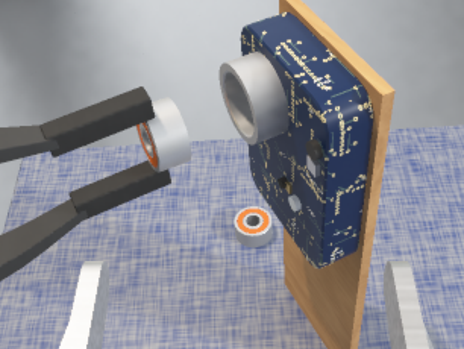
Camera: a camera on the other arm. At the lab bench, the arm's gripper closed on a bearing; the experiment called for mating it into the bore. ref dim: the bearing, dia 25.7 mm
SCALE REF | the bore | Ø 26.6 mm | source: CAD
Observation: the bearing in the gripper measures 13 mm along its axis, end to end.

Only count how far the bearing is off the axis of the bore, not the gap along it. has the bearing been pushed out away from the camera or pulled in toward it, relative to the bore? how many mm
pulled in toward the camera, 4.3 mm
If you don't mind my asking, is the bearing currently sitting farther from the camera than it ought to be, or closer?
closer
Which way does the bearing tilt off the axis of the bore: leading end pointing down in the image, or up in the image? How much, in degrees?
down, 2 degrees
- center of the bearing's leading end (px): [177, 129]
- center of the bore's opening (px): [237, 104]
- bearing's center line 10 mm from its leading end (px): [153, 138]
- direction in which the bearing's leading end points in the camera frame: [0.89, -0.34, 0.30]
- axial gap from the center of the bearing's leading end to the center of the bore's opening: 0.0273 m
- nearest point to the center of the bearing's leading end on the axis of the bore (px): [174, 128]
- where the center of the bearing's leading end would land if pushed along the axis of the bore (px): [241, 105]
